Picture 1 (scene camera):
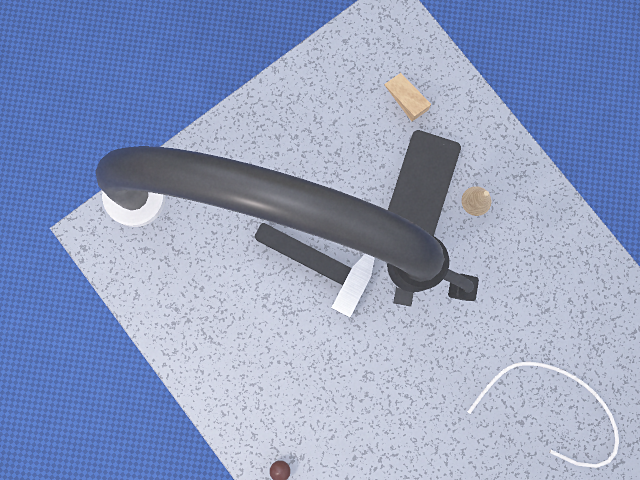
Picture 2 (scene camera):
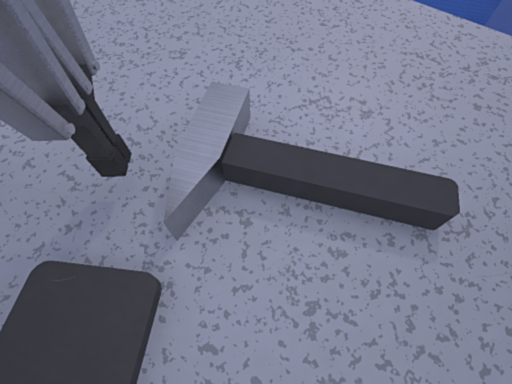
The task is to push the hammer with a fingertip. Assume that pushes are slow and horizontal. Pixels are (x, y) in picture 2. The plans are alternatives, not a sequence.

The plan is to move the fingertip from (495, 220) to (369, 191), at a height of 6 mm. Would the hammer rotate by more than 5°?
No.

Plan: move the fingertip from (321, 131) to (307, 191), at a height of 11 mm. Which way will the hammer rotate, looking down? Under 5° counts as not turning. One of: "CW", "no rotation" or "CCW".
CW

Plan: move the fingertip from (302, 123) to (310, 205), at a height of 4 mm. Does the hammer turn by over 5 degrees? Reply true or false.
true

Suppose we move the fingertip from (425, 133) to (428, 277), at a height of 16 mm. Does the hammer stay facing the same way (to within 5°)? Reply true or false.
false

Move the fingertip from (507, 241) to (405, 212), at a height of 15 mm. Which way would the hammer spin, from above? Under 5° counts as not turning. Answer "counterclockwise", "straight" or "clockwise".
straight
